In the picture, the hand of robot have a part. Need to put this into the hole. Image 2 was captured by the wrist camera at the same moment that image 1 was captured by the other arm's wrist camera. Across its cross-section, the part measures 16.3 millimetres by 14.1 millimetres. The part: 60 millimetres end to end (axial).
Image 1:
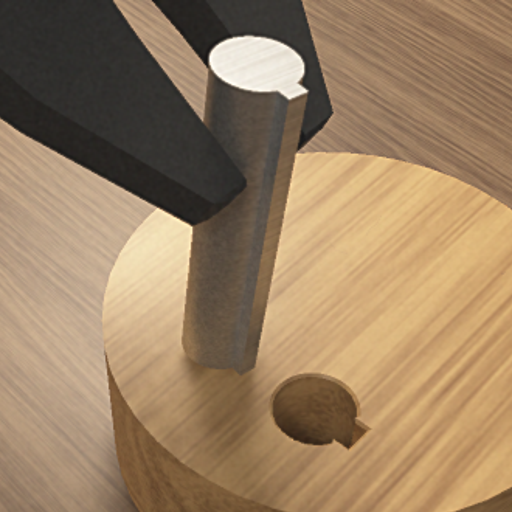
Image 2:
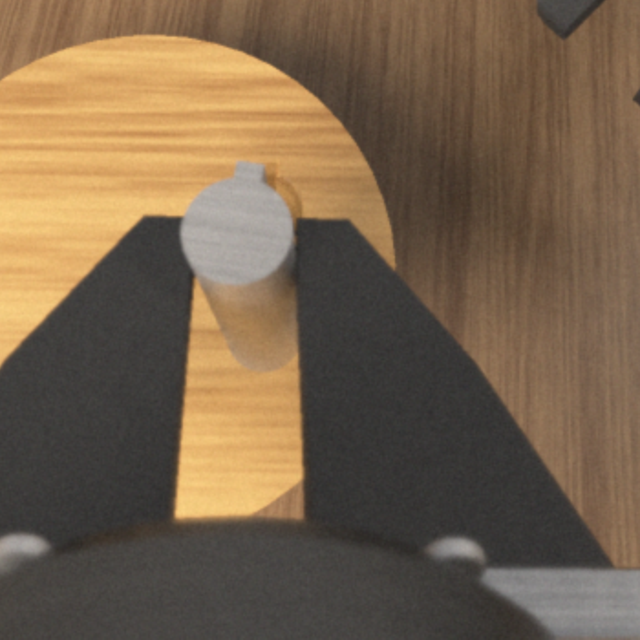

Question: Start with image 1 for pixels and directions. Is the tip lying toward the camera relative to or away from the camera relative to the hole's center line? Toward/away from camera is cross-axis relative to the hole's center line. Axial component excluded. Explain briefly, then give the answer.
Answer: Image 1: tip at [217, 342], hole at [314, 408]
Image 2: tip at [264, 333], hole at [262, 210]
Let g be the gap along the axis, d the offset away from image 1's camera, and s the offset to the right in image 1
s ≈ -19.8 mm
In image 1 it looks 9.7 mm out along the axis: 0.61 g + 0.79 d + 0.07 s = 9.7
In image 2 it looks -22.4 mm out along the axis: 0.31 g - 0.6 d + 0.74 s = -22.4
Solving: g = 0.9 mm, d = 13.4 mm
So: away
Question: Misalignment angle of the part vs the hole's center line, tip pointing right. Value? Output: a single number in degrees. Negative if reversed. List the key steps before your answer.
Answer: Tip at [217, 342]
50 mm back along its center line: [248, 120]
If it were straight, that would be at [224, 127]
The difference has a component of 23.5 px right
At about 6.48 px/mm, that's 23.5 / 6.48 = 3.6 mm
Its rear end leans asin(3.6 / 50) = 4° that way, so its tip points left
So: -4
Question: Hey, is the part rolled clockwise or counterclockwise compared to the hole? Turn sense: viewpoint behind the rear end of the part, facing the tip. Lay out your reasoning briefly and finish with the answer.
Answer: Across its tip, its midline runs from [189, 357] to [244, 327]
Matched to the hole, that would run from [193, 360] to [240, 324]
So it's rolled about 10° clockwise
So: clockwise
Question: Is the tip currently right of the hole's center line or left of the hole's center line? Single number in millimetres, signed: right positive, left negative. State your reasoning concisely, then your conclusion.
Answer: Tip at [217, 342], hole at [314, 408]
Gap along the axis ≈ 0.8 mm
Pushed straight in, it lands at [217, 344]
Its miss has a component of 103.2 px left
Scale that way ≈ 5.22 px/mm
Offset = 103.2 / 5.22 = 19.8 mm
So: -19.8
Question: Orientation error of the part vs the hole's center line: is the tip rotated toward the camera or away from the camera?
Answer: toward
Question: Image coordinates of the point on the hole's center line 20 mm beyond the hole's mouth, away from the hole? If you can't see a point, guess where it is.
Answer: [326, 337]
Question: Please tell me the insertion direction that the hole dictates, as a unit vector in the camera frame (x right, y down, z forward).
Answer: [-0.01, 0.55, 0.83]
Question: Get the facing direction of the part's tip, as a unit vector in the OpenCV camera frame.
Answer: [-0.09, 0.59, 0.81]
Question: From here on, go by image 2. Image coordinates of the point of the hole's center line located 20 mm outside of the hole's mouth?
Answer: [265, 175]
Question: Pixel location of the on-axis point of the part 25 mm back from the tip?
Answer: [255, 299]
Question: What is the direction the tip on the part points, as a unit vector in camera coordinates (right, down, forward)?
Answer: [0.05, 0.46, 0.89]
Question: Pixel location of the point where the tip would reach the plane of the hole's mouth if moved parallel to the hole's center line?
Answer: [264, 333]
